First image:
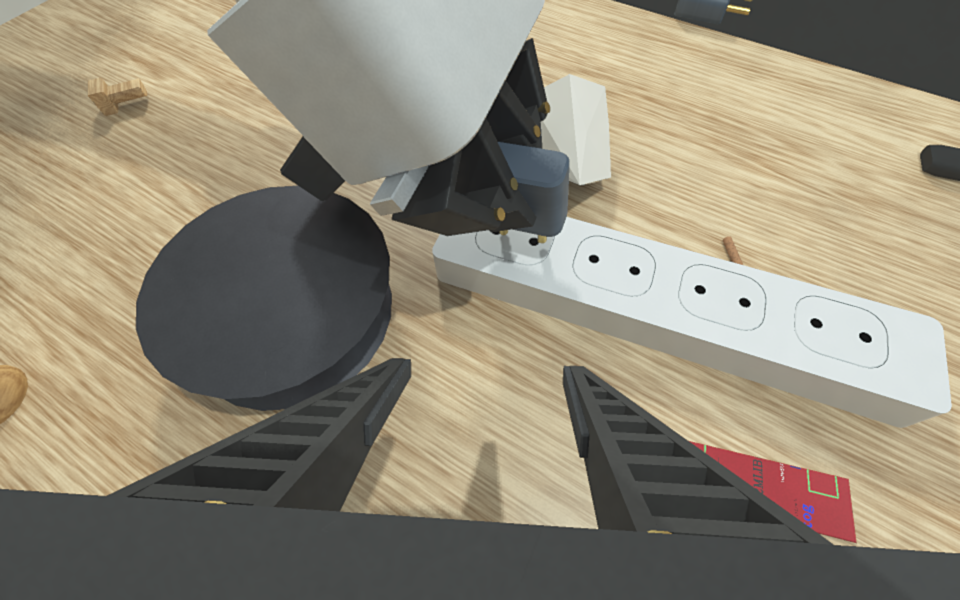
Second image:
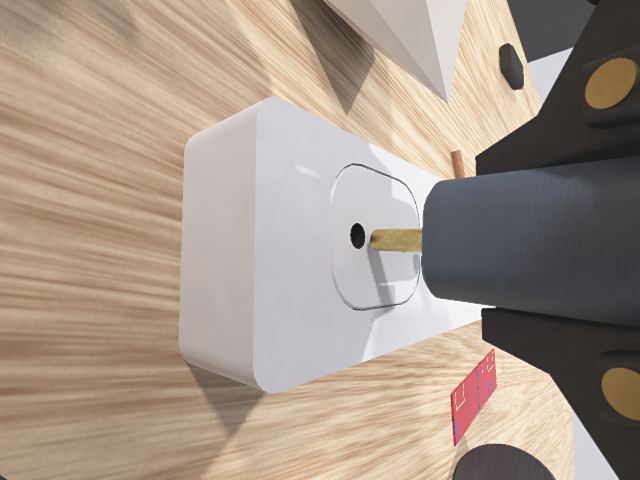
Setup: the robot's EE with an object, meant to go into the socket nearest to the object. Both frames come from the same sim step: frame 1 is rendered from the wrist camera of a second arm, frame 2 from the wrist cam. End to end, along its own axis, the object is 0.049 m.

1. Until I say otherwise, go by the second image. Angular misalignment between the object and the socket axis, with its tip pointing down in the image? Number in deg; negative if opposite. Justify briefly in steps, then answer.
Tip at [401, 241]
30 mm back along its center line: [565, 244]
If it were straight, that would be at [568, 232]
The difference has a component of 11.3 px down in the image
At about 6.26 px/mm, that's 11.3 / 6.26 = 1.8 mm
Its back end leans asin(1.8 / 30) = 3° that way, so its tip points up in the image
So: -3

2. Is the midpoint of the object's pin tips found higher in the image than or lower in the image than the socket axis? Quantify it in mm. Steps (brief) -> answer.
Tip at [401, 241], socket at [383, 239]
Gap along the axis ≈ 2.2 mm
Pushed straight in, it lands at [392, 242]
Its miss has a component of 3.6 px down in the image
Scale that way ≈ 4.54 px/mm
Offset = 3.6 / 4.54 = 0.8 mm
So: 0.8 mm lower

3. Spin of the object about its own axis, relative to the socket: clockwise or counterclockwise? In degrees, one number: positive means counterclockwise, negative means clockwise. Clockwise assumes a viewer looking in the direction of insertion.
1

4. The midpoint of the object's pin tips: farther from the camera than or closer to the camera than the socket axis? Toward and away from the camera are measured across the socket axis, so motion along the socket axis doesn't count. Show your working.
The second image: tip at [401, 241], socket at [383, 239]
The first image: tip at [522, 236], socket at [515, 236]
Let g be the gap along the axis, d the offset away from the second image's camera, and s the offset downward in the second image
s ≈ 0.8 mm
In the second image it looks 3.9 mm out along the axis: 0.86 g + 0.51 d = 3.9
In the first image it looks 3.7 mm across the axis (right is positive): 0.98 d - 0.18 s = 3.7
Solving: g = 2.2 mm, d = 3.9 mm
So: farther

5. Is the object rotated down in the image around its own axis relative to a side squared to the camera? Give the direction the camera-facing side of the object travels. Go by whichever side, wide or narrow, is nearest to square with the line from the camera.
no

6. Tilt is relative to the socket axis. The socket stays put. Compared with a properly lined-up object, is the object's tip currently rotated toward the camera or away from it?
The tip is rotated 6° away from the camera.

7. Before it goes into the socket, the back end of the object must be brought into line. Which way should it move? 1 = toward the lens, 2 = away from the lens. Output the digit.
2
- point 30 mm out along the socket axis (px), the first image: [518, 192]
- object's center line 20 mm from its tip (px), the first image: [520, 209]
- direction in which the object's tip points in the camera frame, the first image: [0.13, 0.47, 0.87]
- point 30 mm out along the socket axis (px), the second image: [548, 228]
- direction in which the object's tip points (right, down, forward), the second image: [-0.69, -0.02, 0.73]
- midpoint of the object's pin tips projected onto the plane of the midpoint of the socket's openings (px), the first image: [522, 239]
